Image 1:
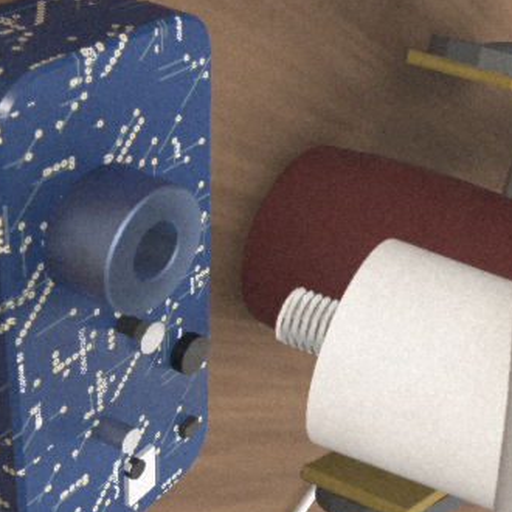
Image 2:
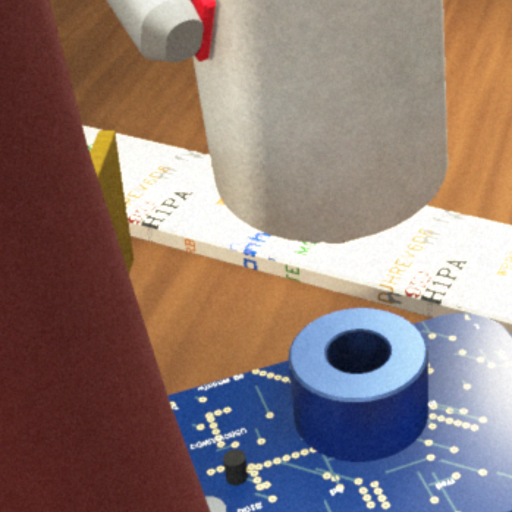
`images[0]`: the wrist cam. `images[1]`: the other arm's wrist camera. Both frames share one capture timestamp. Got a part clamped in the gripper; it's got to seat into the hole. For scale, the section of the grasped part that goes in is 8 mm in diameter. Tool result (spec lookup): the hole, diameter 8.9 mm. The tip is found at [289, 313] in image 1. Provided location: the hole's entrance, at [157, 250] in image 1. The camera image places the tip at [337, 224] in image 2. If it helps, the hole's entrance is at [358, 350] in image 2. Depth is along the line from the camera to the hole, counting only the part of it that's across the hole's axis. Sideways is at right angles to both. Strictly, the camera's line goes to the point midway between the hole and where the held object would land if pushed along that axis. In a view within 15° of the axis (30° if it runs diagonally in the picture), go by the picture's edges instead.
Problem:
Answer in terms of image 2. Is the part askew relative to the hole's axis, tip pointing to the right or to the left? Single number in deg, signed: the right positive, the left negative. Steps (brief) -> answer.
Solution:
Tip at [337, 224]
30 mm back along its center line: [317, 29]
If it were straight, that would be at [324, 10]
The difference has a component of 7.3 px to the left
At about 8.84 px/mm, that's 7.3 / 8.84 = 0.8 mm
Its rear end leans asin(0.8 / 30) = 2° that way, so its tip points to the right
=> 2

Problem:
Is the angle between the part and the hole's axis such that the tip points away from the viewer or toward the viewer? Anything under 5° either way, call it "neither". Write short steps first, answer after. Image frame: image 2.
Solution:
If it were straight, the part would be seen about 55° from end-on
It's seen about 47° from end-on
Its rear end leans 55 - 47 = 8° toward the viewer, so its tip points away from the viewer
=> Away

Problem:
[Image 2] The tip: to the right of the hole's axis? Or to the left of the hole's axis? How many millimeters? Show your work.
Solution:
Tip at [337, 224], hole at [358, 350]
Gap along the axis ≈ 22.7 mm
Pushed straight in, it lands at [345, 357]
Its miss has a component of 13.1 px to the left
Scale that way ≈ 7.18 px/mm
Offset = 13.1 / 7.18 = 1.8 mm
=> Left, 1.8 mm

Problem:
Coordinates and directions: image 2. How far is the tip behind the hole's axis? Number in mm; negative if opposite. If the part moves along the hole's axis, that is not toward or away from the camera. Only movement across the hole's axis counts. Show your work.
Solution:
Image 2: tip at [337, 224], hole at [358, 350]
Image 1: tip at [289, 313], hole at [157, 250]
Let g be the gap along the axis, d the offset away from image 2's camera, and s the offset to the right in image 2
s ≈ -1.8 mm
In image 2 it looks 16.2 mm out along the axis: 0.75 g + 0.66 d = 16.2
In image 1 it looks 19.7 mm out along the axis: 0.82 g - 0.53 d - 0.21 s = 19.7
Solving: g = 22.7 mm, d = -1.3 mm
=> -1.3
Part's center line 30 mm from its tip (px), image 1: [489, 387]
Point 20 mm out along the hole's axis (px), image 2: [351, 234]
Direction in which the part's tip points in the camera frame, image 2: [0.04, 0.75, 0.66]
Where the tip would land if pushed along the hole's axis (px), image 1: [160, 261]

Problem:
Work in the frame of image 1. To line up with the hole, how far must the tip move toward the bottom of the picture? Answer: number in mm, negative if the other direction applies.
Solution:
-1.2

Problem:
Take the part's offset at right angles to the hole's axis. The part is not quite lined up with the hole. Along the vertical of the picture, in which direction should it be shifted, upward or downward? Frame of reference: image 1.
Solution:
Upward

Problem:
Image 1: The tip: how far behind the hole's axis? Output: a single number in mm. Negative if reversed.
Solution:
1.9

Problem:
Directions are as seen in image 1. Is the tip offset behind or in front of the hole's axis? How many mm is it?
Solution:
Behind, 1.9 mm
